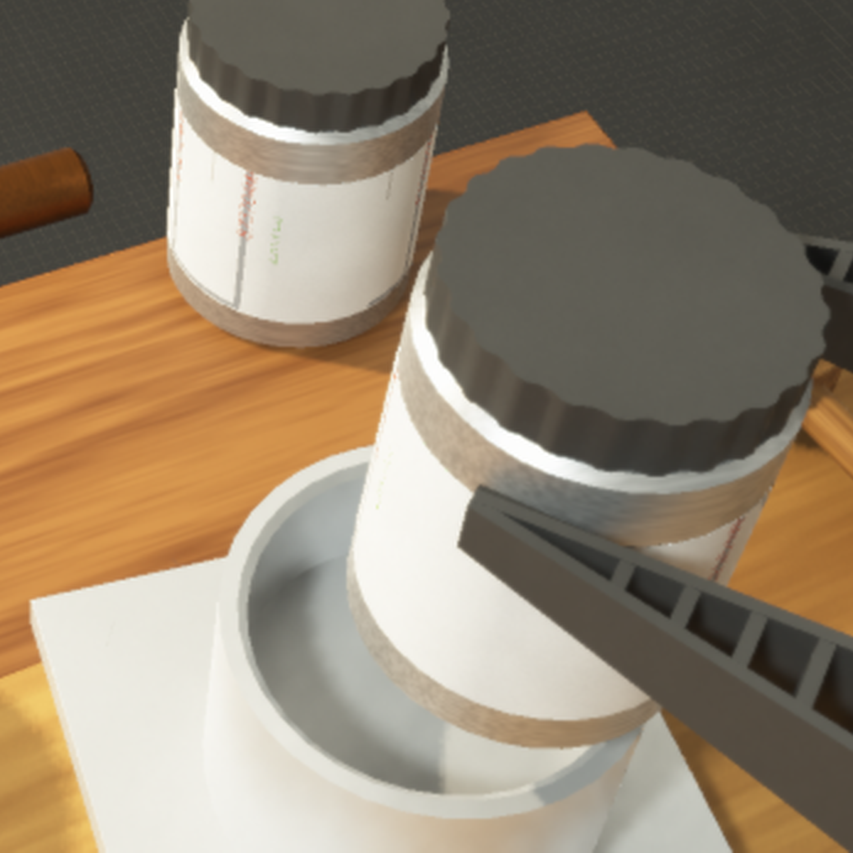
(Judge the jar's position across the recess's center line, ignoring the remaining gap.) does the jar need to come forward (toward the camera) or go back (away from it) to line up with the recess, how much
back, 2 mm
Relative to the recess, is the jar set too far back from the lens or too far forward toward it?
Too far forward toward the lens, 2 mm.
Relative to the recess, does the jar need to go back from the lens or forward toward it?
Back from the lens, 2 mm.
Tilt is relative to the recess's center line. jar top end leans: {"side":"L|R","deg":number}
{"side":"R","deg":2}
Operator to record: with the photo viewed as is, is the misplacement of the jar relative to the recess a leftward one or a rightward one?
Rightward
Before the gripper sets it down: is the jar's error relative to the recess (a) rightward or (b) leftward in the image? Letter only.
a
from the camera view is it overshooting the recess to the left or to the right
to the right
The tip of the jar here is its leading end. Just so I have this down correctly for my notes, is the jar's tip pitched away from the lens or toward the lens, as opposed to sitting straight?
Toward
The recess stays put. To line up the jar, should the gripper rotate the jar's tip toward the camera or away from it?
Rotate the tip 3° away from the camera.
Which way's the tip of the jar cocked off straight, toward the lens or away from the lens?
Toward
